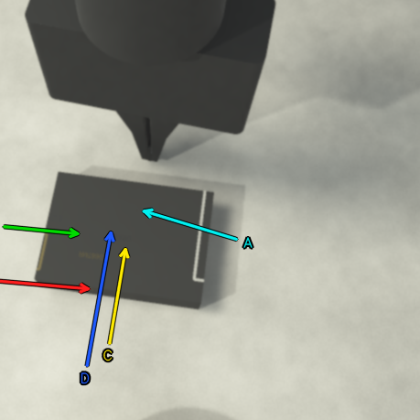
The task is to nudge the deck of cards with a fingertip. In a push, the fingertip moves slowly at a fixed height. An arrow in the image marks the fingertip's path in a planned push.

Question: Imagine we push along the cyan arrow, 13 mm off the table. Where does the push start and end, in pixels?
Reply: From (236, 239) to (144, 211)

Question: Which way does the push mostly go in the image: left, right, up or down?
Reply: left

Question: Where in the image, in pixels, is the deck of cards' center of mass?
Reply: (127, 239)

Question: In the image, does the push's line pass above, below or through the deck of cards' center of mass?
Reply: Above it

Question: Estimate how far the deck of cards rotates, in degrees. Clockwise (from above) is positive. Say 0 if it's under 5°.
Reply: -17
